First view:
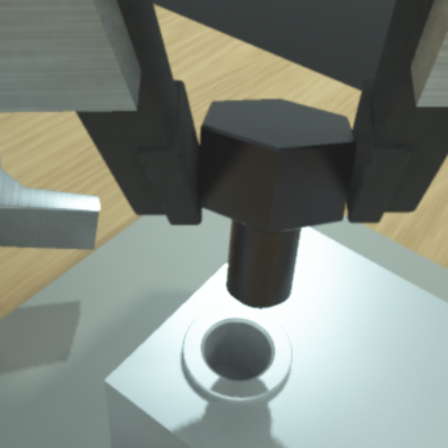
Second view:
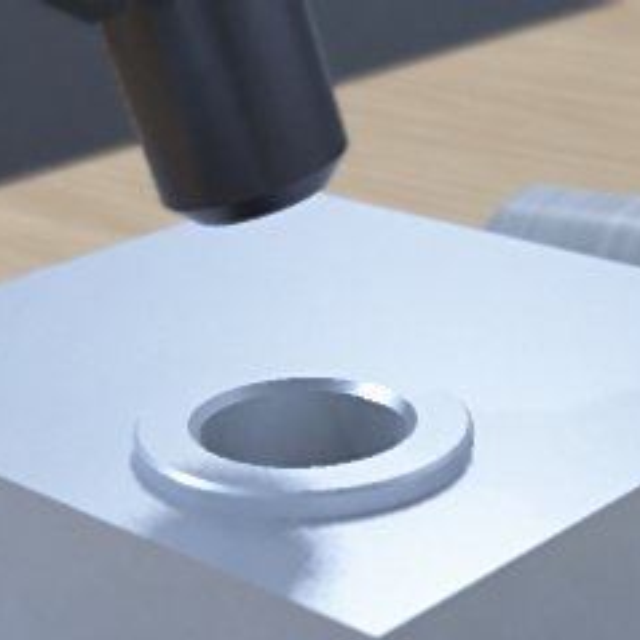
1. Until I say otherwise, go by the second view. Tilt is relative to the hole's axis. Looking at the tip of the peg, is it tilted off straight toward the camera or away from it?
Toward
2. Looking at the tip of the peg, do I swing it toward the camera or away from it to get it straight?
Away
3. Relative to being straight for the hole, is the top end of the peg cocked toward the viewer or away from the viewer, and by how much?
Away from the viewer, 2°
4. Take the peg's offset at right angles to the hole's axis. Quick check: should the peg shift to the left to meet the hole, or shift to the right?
It should shift to the right.
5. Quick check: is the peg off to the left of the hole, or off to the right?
It's off to the left.
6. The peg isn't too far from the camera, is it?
Yes, it is.
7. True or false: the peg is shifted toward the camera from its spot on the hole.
False
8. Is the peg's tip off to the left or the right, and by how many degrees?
The right, 15°
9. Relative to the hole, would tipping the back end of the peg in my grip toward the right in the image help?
Yes
